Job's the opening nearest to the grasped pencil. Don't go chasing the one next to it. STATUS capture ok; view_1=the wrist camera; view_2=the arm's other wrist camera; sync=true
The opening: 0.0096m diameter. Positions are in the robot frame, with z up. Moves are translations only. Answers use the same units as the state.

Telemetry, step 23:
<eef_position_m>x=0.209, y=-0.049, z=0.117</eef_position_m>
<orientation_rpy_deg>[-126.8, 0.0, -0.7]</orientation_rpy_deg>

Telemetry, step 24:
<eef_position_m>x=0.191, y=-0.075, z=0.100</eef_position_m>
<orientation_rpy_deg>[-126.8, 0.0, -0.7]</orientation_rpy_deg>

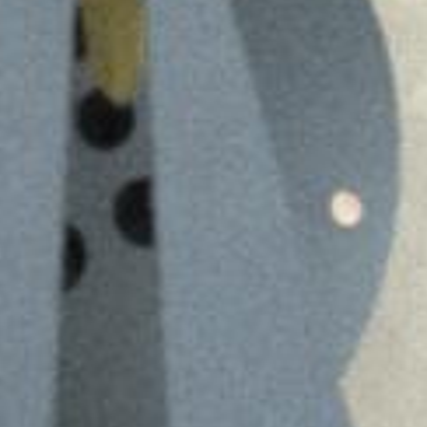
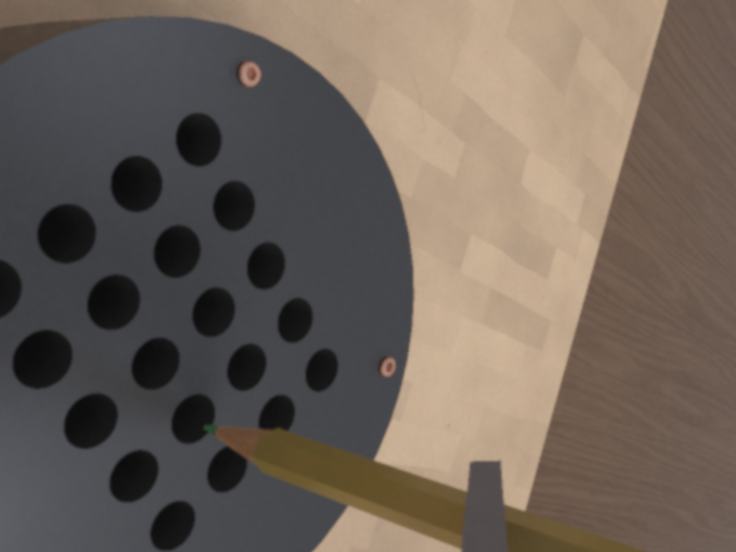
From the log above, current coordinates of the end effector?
x=0.191, y=-0.075, z=0.100

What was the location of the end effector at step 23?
x=0.209, y=-0.049, z=0.117

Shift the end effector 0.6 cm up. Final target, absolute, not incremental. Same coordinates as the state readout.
x=0.191, y=-0.075, z=0.106
